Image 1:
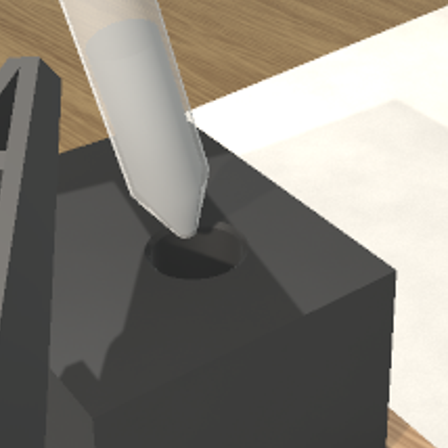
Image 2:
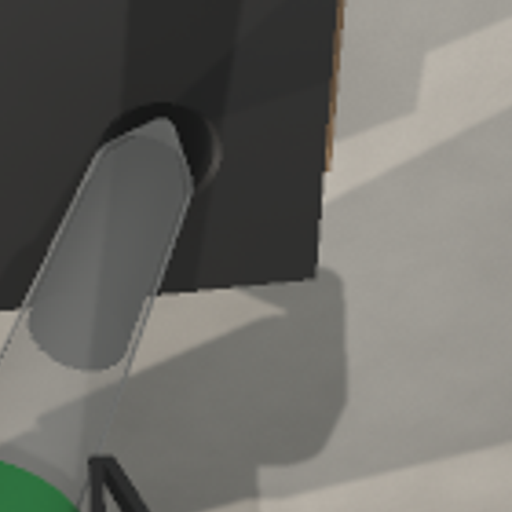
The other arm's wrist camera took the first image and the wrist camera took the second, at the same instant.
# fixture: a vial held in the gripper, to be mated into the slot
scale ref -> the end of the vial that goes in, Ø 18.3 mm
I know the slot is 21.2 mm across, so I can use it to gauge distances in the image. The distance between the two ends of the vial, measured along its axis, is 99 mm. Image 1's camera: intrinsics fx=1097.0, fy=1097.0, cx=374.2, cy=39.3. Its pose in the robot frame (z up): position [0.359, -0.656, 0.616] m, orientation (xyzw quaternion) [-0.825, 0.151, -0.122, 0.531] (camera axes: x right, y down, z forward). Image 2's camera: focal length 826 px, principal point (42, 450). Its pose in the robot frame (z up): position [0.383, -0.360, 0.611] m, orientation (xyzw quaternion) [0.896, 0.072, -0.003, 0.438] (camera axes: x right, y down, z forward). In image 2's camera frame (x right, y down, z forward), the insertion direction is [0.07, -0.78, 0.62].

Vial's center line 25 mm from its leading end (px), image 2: (127, 212)
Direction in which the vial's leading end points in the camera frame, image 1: [0.15, 0.83, 0.54]
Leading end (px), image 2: (162, 129)
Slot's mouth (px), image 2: (158, 158)
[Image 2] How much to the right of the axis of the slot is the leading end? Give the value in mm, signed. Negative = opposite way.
1
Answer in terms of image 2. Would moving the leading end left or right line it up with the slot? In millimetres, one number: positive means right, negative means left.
-1
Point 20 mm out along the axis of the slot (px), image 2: (160, 222)
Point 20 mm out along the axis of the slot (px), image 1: (194, 173)
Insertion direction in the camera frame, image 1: [-0.04, 0.91, 0.41]
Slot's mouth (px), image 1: (196, 248)
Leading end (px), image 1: (187, 231)
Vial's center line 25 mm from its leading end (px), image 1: (159, 149)
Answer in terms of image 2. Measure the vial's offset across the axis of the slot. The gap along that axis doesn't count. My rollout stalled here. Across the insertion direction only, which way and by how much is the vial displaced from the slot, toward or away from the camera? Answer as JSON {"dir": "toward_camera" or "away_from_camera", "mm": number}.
{"dir": "toward_camera", "mm": 6}
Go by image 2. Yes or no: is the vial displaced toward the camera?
Yes
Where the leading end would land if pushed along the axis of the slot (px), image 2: (162, 127)
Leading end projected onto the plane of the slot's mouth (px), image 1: (187, 234)
